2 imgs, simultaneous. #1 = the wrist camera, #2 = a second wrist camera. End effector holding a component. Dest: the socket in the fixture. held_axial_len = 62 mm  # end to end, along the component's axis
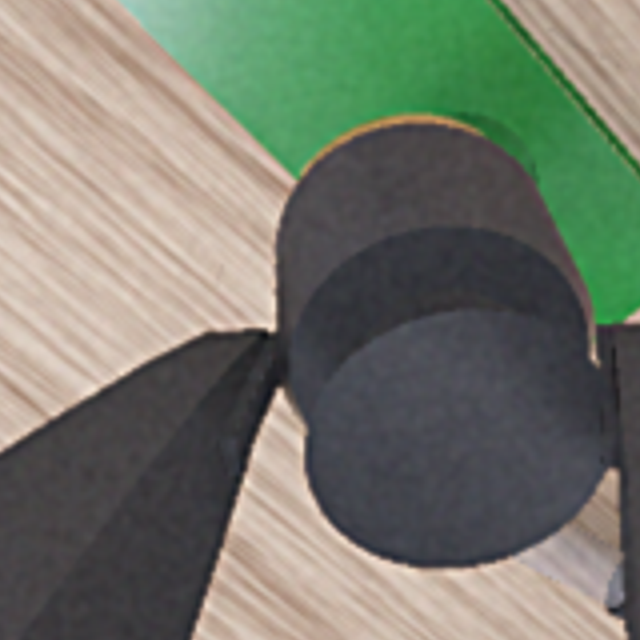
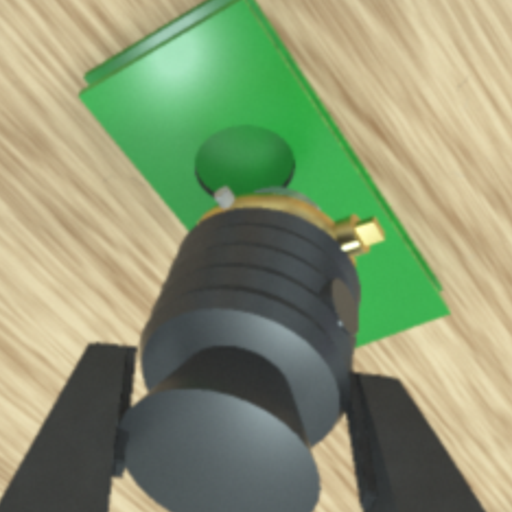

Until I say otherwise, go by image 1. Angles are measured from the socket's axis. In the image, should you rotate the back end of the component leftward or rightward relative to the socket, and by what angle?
Leftward, 13°
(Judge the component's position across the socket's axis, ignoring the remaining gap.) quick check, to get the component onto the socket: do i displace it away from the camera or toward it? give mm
away from the camera, 1 mm
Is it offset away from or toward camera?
Toward
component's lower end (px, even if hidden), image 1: [401, 190]
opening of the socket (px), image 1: [466, 182]
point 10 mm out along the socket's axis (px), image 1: [460, 206]
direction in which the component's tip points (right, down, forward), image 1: [-0.21, -0.48, 0.85]
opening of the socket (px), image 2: [244, 167]
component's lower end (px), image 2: [280, 224]
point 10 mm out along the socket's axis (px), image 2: [245, 194]
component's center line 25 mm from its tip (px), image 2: [259, 302]
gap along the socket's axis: 14 mm
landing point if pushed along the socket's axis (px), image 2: [276, 185]
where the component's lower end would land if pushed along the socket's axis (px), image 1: [413, 158]
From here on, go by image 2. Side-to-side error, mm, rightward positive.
7 mm
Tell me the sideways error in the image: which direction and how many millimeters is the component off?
Right, 7 mm
